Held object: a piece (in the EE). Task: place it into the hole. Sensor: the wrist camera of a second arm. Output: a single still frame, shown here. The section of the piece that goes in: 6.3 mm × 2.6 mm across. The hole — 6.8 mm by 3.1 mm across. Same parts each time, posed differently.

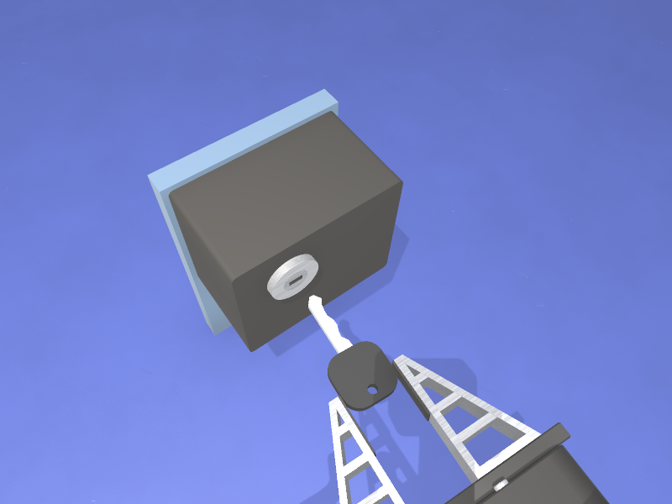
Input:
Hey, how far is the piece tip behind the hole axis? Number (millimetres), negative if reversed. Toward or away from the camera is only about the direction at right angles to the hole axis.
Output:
-2.1
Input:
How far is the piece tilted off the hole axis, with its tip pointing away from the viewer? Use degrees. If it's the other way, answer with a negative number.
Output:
1
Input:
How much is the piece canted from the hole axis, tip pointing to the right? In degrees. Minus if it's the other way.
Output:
5
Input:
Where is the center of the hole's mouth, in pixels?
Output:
(295, 280)
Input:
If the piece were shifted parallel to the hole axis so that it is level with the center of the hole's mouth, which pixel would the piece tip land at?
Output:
(295, 277)
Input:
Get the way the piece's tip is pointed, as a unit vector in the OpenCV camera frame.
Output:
[-0.52, -0.73, 0.44]

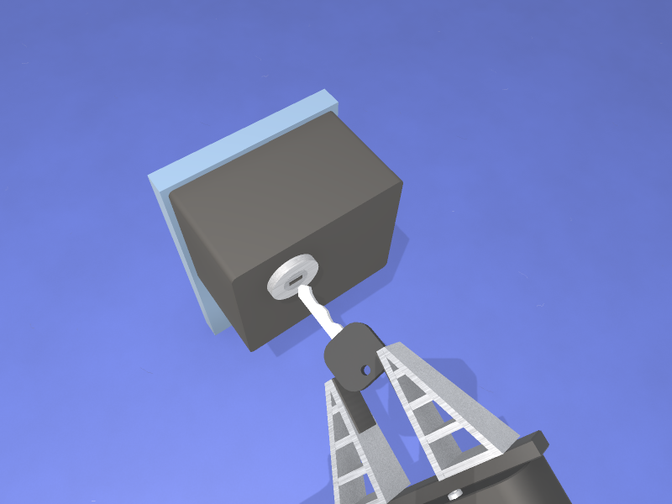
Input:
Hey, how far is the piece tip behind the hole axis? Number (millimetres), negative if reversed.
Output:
1.8
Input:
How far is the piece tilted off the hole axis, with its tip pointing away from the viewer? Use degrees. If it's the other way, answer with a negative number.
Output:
0
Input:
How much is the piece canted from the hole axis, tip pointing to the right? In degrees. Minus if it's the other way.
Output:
0
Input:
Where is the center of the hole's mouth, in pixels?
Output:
(295, 280)
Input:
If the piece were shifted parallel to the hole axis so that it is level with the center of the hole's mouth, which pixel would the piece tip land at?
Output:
(297, 281)
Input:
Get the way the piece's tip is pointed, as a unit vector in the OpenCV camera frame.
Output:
[-0.59, -0.69, 0.41]

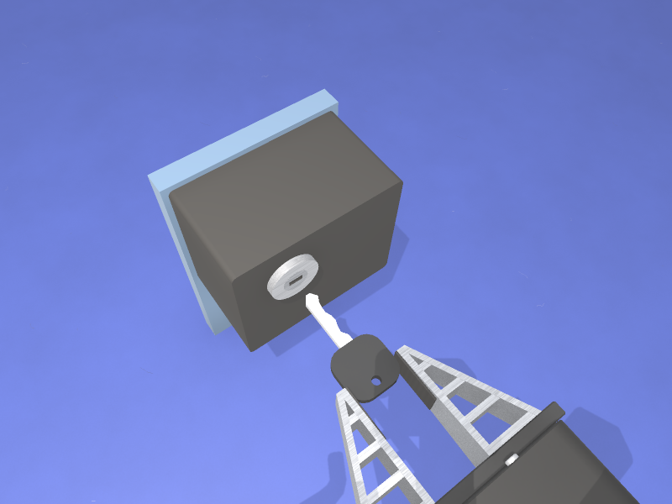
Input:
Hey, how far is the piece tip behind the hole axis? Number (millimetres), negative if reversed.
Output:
0.0
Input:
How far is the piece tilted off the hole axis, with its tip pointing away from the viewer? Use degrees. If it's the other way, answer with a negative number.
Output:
0
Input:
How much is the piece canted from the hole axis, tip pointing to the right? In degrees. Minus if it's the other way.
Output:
0
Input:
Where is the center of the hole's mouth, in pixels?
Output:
(295, 280)
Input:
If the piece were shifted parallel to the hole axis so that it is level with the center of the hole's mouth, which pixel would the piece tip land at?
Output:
(295, 280)
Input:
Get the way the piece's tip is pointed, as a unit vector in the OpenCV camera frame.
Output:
[-0.59, -0.69, 0.41]

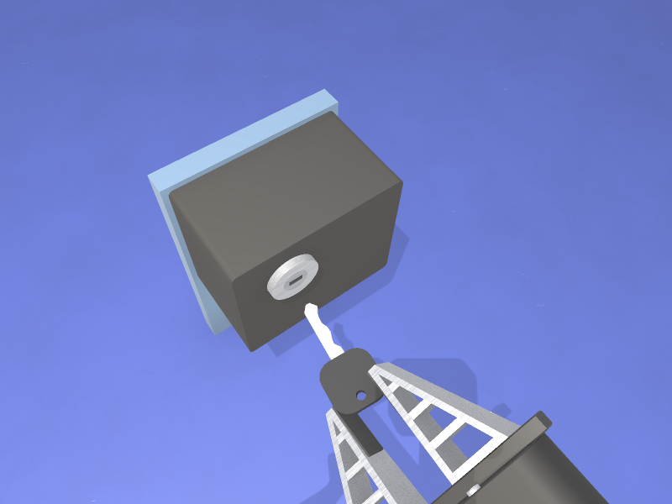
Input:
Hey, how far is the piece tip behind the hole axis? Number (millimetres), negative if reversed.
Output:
9.3
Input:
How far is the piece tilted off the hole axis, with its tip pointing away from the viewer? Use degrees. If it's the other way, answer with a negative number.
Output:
3
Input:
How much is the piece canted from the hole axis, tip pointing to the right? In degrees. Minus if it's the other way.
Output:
7
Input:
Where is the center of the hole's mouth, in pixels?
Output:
(295, 280)
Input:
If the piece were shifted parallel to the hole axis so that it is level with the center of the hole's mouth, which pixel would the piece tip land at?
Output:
(296, 290)
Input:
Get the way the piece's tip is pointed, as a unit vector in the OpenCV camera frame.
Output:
[-0.48, -0.74, 0.46]

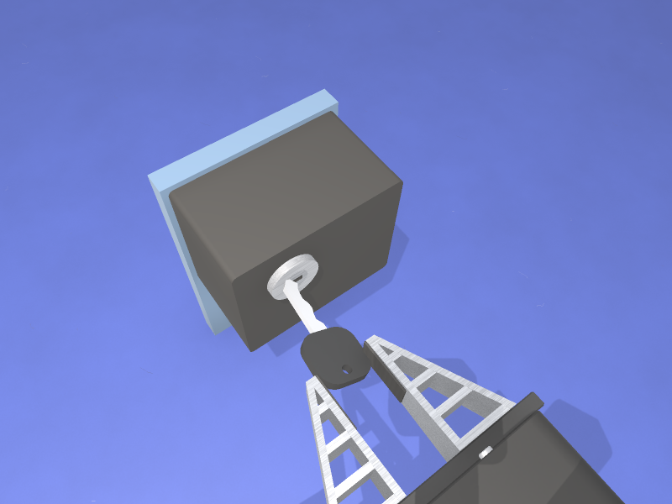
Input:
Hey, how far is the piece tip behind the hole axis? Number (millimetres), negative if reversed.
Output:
-9.5
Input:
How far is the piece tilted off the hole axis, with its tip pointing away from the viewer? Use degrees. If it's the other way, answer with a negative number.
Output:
6
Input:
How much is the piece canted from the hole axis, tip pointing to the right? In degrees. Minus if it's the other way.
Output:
4
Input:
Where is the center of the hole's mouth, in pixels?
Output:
(295, 280)
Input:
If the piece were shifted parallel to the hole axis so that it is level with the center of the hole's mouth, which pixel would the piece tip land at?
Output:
(283, 277)
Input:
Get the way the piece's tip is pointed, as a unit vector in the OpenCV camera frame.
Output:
[-0.51, -0.69, 0.51]

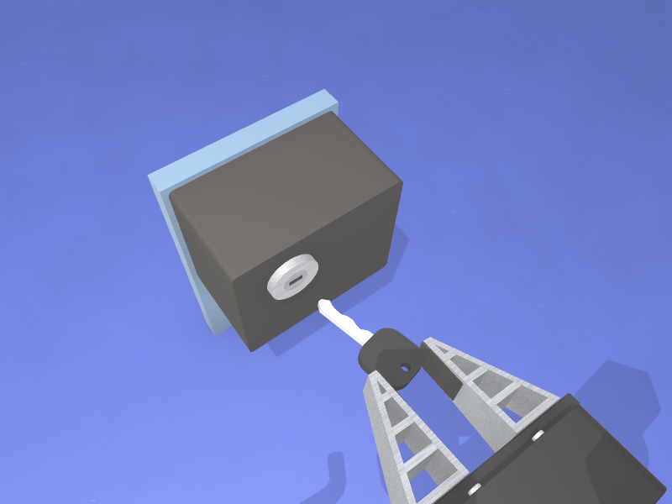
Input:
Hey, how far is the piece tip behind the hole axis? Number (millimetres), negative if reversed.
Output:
8.4
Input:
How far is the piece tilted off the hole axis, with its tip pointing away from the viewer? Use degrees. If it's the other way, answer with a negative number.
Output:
-4
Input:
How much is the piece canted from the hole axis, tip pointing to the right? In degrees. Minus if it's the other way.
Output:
-13
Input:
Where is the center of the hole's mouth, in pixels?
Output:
(295, 280)
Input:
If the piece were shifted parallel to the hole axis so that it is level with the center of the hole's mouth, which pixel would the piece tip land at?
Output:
(304, 283)
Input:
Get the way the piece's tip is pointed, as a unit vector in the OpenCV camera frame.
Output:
[-0.76, -0.56, 0.32]

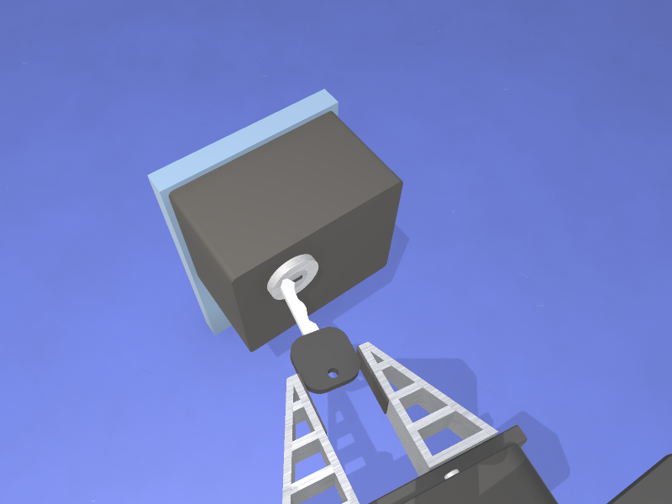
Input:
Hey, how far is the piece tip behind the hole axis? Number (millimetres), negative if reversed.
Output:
-7.2
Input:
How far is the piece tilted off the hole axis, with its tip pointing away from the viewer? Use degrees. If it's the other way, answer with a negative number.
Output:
7
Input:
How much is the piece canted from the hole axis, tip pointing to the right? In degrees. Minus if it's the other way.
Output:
9
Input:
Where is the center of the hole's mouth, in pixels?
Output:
(295, 280)
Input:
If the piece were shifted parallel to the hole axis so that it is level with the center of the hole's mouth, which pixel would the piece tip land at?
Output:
(284, 280)
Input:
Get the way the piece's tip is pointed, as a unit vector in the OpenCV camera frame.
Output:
[-0.44, -0.73, 0.52]
